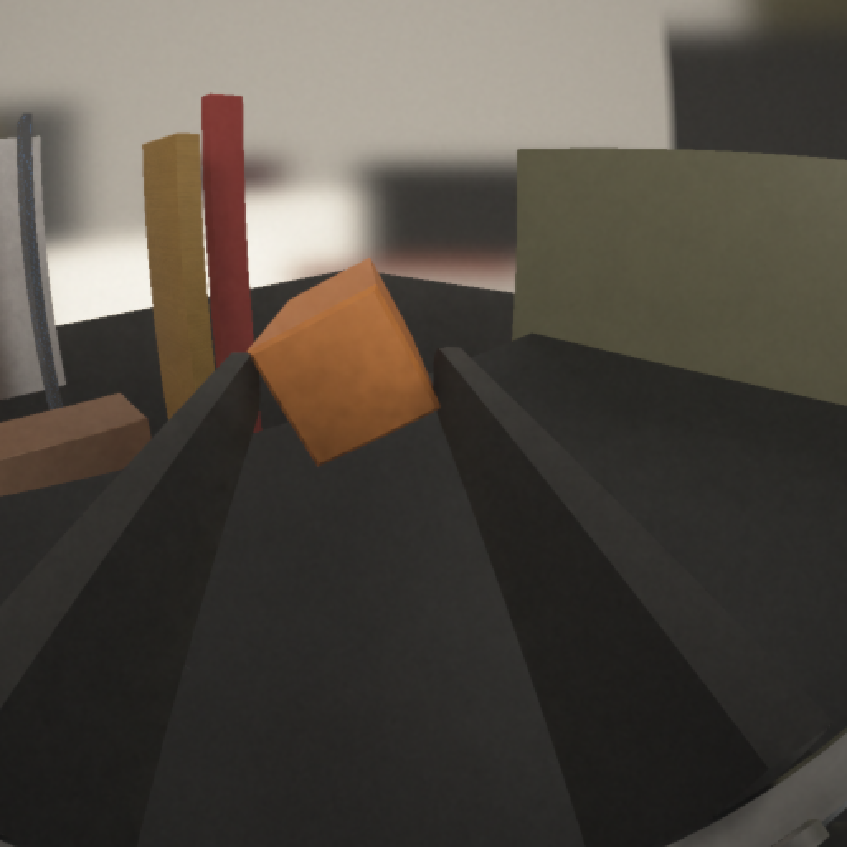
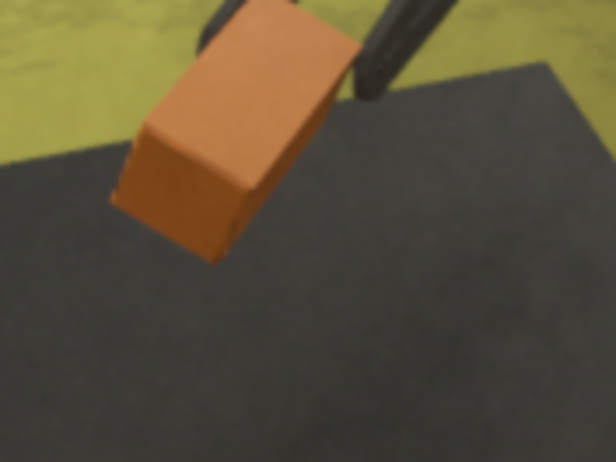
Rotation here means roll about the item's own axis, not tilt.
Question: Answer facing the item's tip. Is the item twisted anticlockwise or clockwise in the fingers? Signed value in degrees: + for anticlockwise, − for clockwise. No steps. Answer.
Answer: -27

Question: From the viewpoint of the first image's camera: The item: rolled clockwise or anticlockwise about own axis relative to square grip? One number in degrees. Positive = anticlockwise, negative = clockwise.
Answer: +27

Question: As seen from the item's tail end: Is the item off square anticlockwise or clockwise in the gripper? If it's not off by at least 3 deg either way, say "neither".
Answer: Anticlockwise

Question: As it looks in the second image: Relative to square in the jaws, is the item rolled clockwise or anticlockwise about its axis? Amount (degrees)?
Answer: Clockwise, 27 deg
